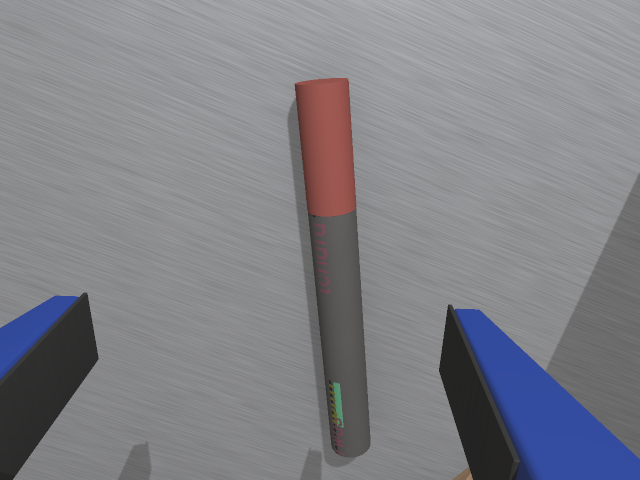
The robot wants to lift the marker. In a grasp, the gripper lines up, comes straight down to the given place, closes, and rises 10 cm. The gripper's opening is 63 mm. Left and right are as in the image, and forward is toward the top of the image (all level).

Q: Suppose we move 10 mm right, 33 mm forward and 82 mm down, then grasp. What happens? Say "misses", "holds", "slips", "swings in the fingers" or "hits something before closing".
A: holds

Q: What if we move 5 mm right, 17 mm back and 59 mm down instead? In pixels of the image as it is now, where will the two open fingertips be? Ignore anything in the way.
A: (203, 268) and (413, 275)
